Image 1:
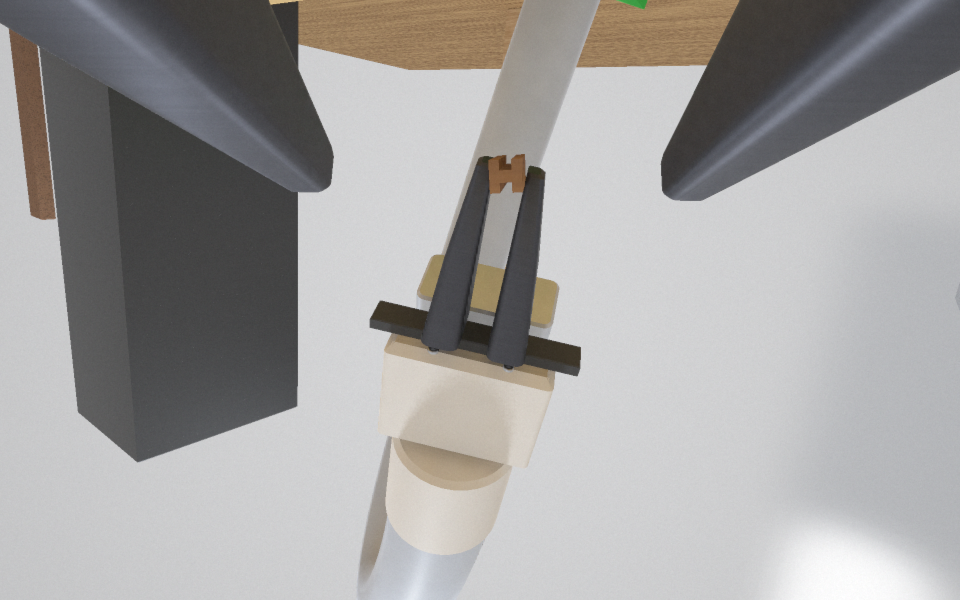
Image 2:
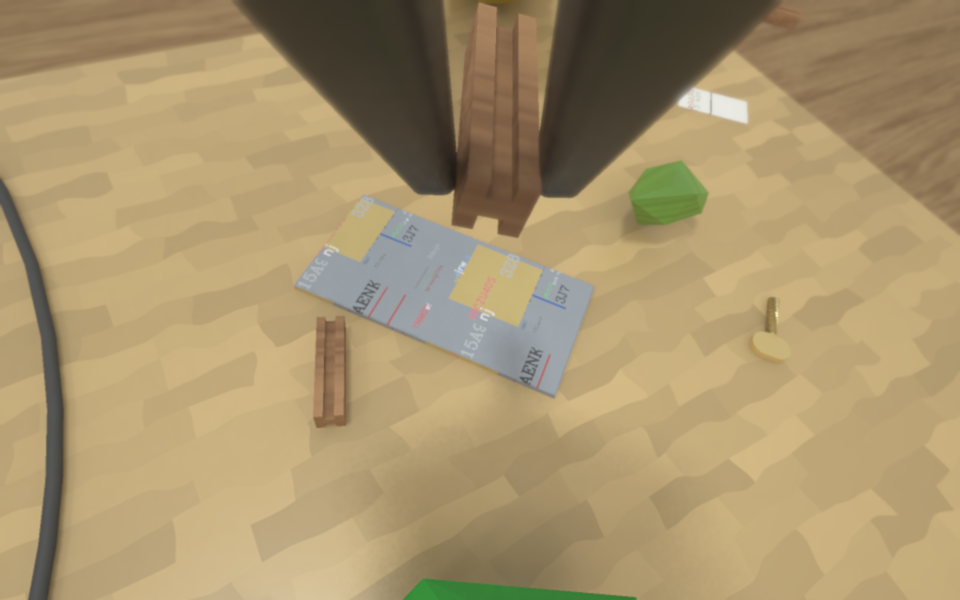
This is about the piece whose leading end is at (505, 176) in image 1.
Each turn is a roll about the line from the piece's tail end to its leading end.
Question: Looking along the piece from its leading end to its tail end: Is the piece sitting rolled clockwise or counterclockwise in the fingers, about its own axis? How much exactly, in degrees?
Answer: counterclockwise, 15°
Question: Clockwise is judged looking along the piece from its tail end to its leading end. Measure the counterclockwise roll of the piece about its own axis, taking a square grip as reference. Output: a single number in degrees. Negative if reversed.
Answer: -15
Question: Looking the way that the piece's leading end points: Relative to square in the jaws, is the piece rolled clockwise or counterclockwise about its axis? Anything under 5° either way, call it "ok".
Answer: clockwise
